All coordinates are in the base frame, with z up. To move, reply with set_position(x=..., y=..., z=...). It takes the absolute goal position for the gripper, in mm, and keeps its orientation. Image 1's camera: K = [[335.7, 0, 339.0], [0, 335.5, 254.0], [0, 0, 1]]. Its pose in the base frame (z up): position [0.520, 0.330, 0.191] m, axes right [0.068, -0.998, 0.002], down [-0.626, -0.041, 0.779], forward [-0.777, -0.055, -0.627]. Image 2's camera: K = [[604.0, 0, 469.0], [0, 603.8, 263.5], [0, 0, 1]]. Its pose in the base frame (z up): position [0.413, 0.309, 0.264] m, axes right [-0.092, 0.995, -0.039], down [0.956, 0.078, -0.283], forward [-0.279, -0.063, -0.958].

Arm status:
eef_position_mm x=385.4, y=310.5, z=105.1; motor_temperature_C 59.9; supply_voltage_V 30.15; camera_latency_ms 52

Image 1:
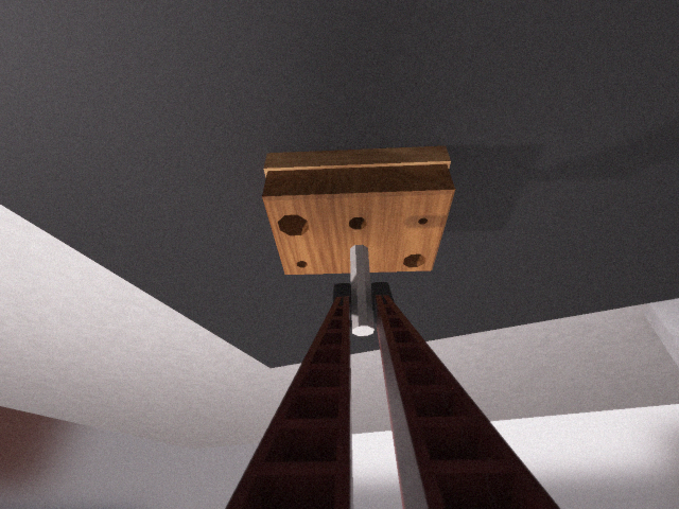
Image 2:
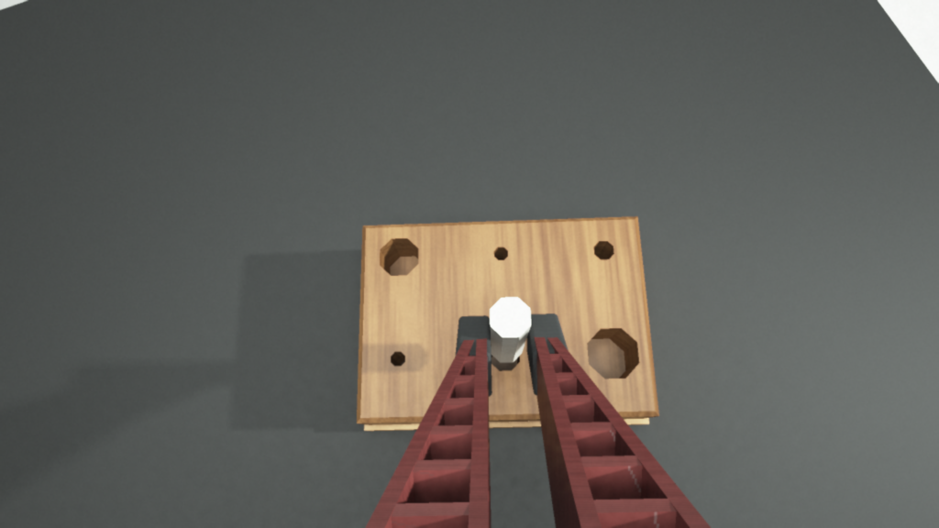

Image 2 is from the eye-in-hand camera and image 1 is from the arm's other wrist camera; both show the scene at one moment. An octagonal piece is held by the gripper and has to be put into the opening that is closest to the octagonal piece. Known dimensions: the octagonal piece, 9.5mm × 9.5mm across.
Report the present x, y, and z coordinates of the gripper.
x=385.4, y=310.5, z=105.1
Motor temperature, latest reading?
59.9 C
